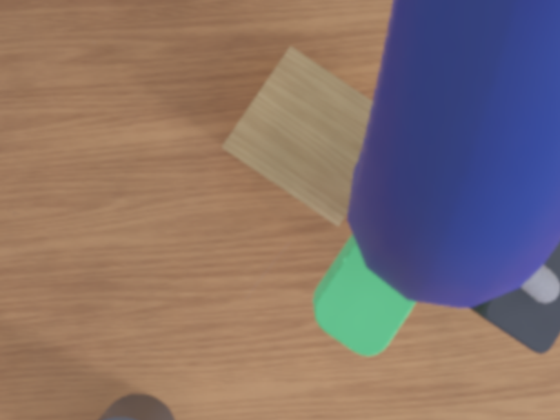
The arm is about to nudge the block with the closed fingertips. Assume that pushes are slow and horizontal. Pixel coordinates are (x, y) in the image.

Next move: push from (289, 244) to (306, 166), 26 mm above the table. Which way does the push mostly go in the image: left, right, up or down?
up

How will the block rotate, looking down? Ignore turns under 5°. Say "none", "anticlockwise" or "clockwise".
none
